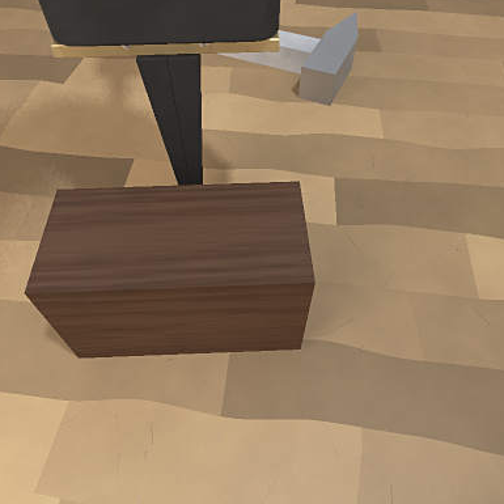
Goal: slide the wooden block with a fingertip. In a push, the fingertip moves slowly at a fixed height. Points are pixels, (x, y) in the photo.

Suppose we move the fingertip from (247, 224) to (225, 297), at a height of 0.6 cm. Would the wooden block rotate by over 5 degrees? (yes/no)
yes
